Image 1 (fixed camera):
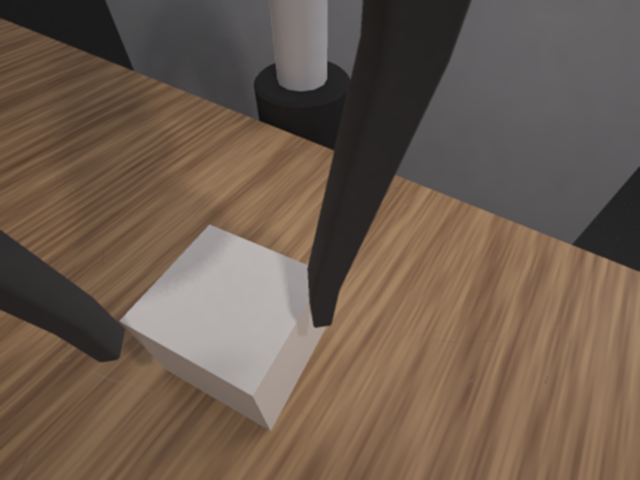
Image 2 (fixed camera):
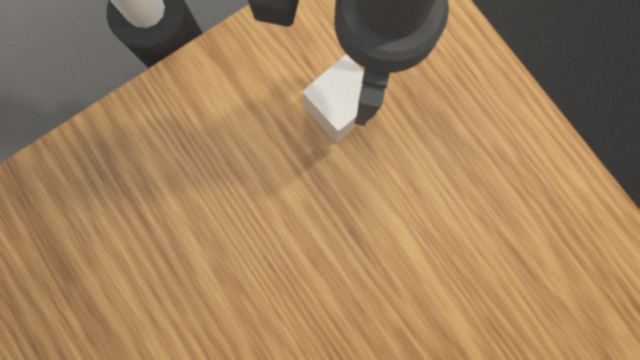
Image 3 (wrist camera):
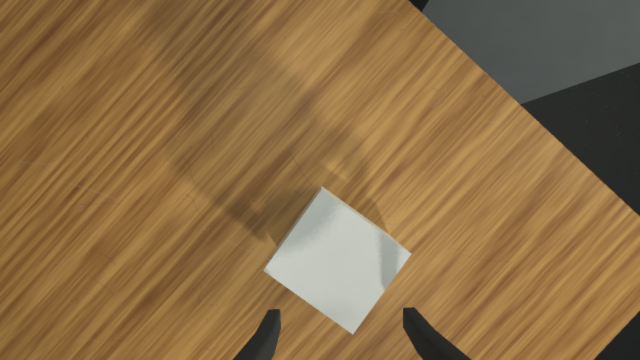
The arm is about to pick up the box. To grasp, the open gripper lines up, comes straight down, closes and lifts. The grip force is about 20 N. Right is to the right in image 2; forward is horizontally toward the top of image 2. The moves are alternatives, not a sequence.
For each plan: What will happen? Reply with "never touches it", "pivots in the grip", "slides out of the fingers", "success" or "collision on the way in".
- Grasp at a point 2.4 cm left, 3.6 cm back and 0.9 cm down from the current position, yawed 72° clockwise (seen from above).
never touches it
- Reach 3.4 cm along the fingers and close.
slides out of the fingers
